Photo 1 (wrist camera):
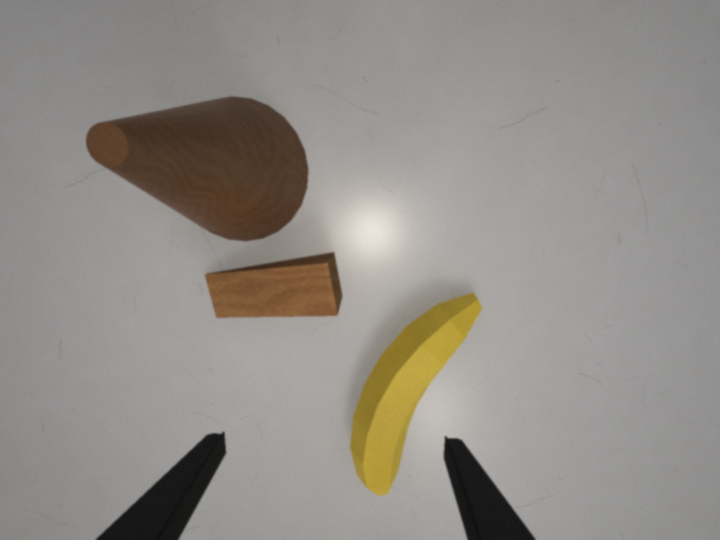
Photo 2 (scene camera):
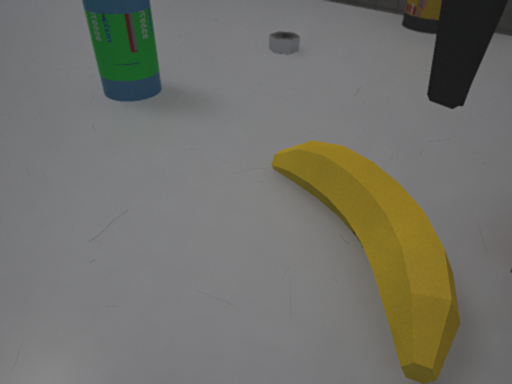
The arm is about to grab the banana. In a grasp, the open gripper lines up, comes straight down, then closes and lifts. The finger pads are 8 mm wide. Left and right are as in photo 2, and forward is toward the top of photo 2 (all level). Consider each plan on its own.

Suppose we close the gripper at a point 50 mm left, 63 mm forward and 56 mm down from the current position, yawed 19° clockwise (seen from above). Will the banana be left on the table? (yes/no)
yes

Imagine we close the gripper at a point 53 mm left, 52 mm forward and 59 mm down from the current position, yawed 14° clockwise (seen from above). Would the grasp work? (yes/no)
no

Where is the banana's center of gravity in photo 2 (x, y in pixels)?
[366, 215]

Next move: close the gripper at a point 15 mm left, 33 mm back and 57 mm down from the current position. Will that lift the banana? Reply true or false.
false

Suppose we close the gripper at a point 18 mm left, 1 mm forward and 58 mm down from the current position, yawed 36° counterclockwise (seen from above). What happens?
A finger hits the banana on the way in.

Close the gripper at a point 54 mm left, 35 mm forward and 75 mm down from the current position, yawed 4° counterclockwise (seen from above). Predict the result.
A finger hits the table on the way in.
